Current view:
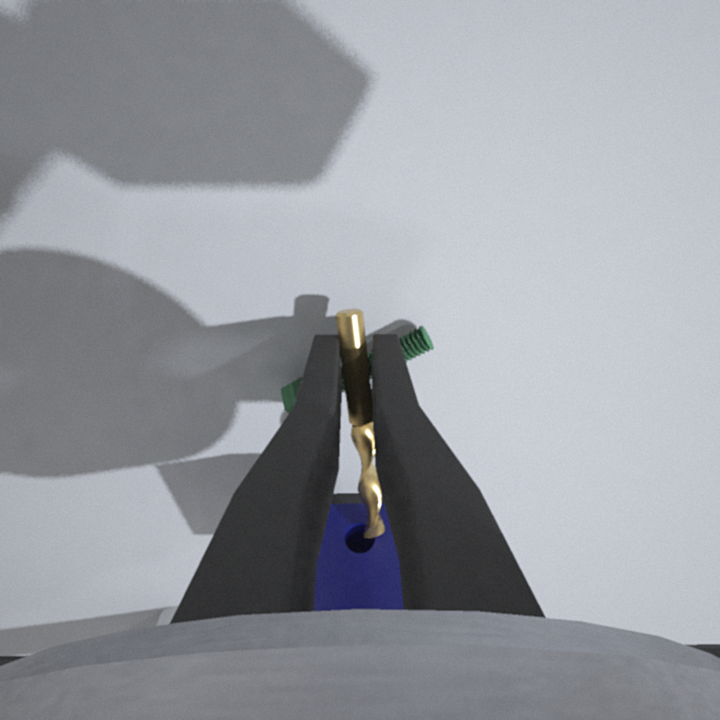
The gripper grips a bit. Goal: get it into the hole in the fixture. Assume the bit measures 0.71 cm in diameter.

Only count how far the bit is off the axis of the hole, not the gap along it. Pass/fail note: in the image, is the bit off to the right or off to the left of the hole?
Off to the right
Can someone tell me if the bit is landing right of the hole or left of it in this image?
It's landing right of it.
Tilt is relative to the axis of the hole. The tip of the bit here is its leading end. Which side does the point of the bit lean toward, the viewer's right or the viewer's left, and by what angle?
The viewer's right, 7°
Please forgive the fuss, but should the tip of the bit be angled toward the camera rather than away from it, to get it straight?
No
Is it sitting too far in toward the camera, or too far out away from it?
Too far out away from it
